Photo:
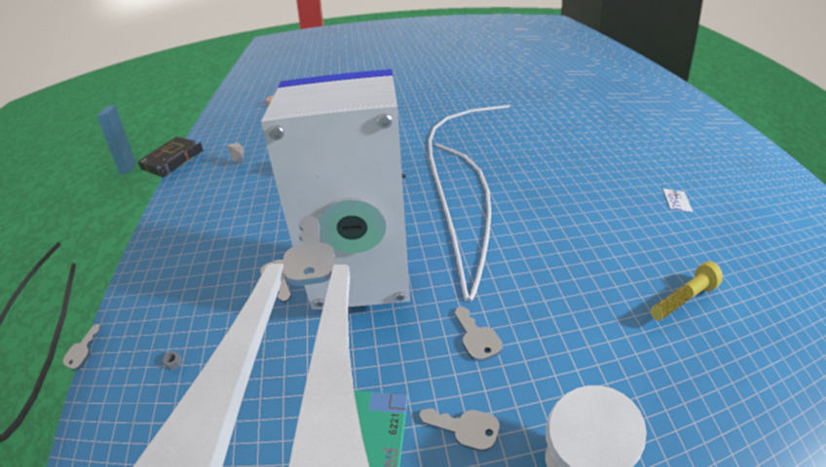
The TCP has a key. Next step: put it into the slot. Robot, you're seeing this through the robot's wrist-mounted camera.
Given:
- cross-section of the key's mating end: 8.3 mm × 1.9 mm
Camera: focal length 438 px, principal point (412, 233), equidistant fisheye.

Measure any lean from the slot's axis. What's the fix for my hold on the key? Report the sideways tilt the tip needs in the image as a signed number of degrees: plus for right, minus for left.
6°

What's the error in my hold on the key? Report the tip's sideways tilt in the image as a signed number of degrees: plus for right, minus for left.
-6°

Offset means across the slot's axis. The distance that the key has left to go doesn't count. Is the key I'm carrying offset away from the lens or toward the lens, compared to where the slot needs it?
It's offset toward the lens.

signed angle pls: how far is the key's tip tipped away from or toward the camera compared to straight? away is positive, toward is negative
+2°

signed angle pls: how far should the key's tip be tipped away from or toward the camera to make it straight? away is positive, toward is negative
-2°

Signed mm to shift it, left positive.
-19 mm
